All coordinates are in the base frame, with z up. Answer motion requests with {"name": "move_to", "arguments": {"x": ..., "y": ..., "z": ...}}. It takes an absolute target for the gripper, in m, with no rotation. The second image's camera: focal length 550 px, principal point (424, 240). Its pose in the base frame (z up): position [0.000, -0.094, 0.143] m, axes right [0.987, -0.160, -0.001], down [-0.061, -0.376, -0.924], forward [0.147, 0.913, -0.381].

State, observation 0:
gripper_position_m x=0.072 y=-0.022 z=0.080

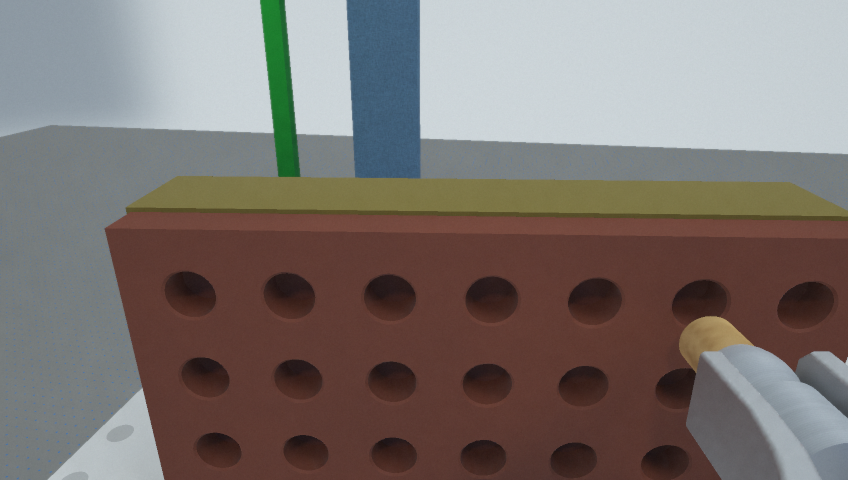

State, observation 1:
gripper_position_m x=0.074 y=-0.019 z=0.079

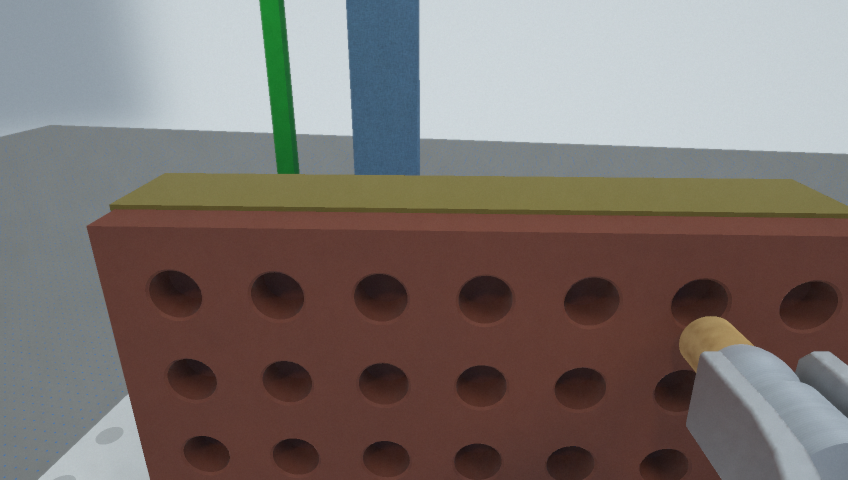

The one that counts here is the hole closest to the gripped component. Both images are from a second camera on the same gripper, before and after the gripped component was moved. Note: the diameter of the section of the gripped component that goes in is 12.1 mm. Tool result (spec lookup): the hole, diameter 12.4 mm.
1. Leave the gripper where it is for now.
{"name": "move_to", "arguments": {"x": 0.074, "y": -0.019, "z": 0.079}}
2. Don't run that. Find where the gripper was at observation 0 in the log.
x=0.072 y=-0.022 z=0.080
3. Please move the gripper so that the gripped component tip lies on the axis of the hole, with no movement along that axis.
{"name": "move_to", "arguments": {"x": 0.074, "y": -0.019, "z": 0.084}}
